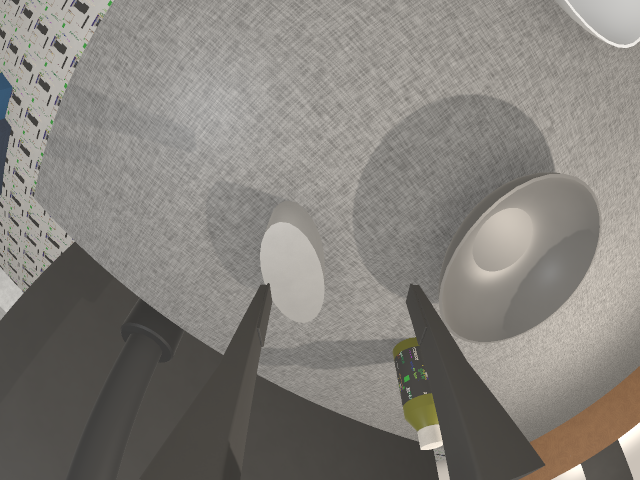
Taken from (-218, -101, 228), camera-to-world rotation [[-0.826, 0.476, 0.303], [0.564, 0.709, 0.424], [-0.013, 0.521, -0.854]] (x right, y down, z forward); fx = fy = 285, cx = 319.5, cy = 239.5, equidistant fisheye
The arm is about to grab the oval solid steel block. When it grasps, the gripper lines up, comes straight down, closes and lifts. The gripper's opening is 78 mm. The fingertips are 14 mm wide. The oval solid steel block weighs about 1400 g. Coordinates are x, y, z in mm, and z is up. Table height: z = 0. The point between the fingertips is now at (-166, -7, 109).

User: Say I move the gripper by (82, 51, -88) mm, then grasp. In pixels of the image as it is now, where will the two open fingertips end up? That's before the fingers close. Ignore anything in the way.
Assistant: (254, 298) and (332, 300)

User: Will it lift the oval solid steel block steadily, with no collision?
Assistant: No.

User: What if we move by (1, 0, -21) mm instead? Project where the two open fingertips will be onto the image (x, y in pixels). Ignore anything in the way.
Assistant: (275, 270) and (399, 271)

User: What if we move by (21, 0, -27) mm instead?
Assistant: (253, 277) and (370, 279)

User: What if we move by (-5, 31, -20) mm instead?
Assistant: (311, 299) and (424, 297)

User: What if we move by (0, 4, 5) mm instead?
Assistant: (274, 303) and (412, 302)

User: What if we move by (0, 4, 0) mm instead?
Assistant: (276, 297) and (410, 297)

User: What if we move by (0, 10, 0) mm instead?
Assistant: (281, 303) and (413, 302)

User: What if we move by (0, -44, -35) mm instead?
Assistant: (235, 208) and (364, 208)

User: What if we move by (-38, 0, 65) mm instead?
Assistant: (329, 372) and (519, 353)
